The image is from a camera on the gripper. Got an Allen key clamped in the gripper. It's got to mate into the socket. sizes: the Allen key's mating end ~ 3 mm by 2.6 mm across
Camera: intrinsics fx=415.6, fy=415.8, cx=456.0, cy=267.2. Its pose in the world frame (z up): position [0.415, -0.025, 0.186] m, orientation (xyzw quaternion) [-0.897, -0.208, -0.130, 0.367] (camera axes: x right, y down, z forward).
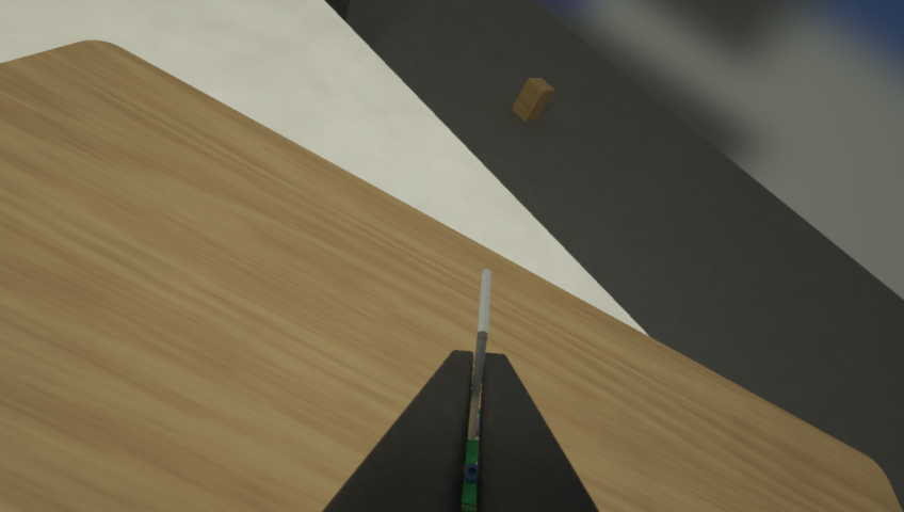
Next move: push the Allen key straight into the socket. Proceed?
Not yet. Tilt the Allen key's tail end 3° to the left, pivoting on its tip. Twist it 11° clockwise, as seen from its tail end. Then guide it straight in.

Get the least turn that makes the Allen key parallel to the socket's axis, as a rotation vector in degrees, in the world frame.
[-1, -3, 0]

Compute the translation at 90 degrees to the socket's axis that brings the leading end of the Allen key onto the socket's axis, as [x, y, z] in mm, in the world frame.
[0.2, -0.4, 0.1]

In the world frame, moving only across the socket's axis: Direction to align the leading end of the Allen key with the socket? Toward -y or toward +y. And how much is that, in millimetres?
0.4 mm -y

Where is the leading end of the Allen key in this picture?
[471, 436]

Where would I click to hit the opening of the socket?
[471, 471]

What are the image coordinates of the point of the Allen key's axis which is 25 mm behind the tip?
[475, 400]

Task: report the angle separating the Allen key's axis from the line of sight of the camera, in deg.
25

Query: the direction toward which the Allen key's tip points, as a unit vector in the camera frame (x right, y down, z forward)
[-0.03, 0.73, 0.68]

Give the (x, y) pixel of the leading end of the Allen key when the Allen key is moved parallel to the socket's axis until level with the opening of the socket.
[471, 469]
